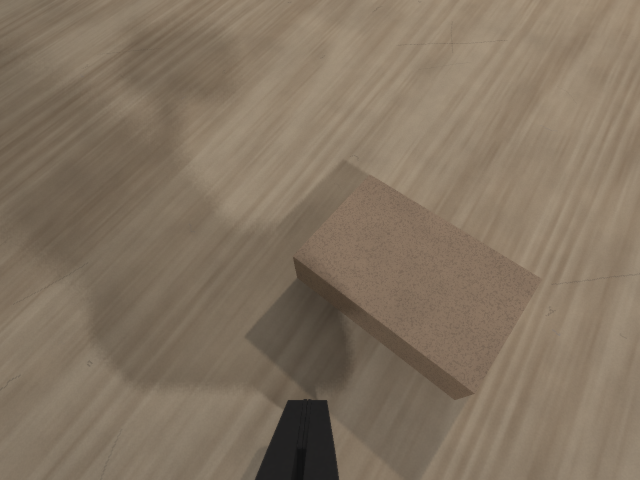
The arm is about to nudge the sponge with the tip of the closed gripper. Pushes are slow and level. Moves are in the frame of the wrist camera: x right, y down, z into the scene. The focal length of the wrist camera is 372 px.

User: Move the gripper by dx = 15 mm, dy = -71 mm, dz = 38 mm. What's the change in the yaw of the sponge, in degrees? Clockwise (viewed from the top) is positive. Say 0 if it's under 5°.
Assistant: 27
